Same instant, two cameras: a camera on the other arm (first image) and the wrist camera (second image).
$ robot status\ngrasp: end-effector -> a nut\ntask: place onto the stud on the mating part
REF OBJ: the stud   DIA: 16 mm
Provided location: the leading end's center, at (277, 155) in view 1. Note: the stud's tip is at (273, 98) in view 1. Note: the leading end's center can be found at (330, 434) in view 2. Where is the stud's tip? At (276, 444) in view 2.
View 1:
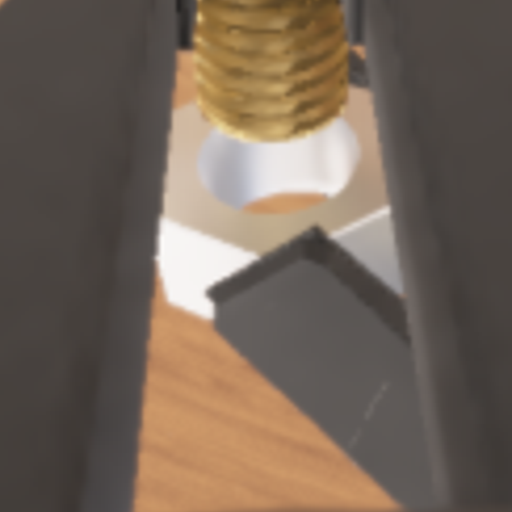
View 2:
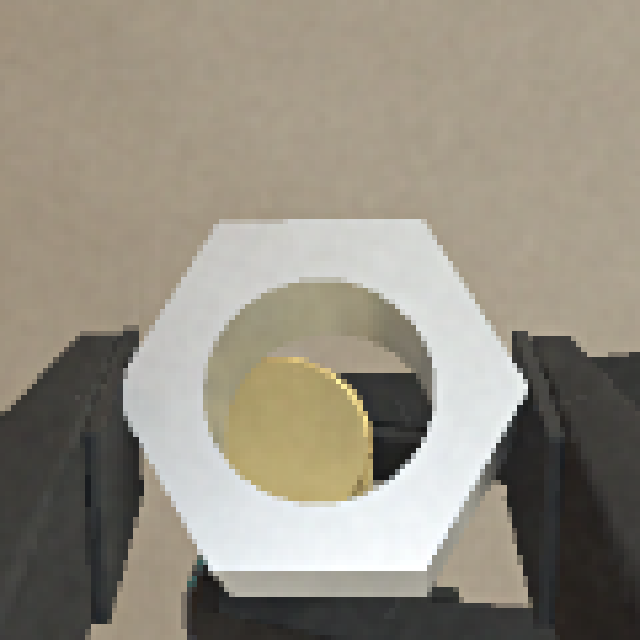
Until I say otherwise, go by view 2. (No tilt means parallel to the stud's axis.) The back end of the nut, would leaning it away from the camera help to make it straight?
Yes

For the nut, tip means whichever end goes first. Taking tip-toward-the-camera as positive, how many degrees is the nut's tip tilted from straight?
-5 degrees
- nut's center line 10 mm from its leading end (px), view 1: (288, 221)
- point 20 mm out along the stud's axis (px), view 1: (277, 237)
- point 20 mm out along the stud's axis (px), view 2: (270, 355)
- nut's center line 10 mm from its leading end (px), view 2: (322, 402)
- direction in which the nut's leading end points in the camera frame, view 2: [0.06, 0.32, 0.94]
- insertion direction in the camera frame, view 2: [0.00, 0.41, 0.91]
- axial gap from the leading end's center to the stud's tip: 4 mm
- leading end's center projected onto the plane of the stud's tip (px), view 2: (329, 451)
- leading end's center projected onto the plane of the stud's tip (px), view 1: (276, 124)
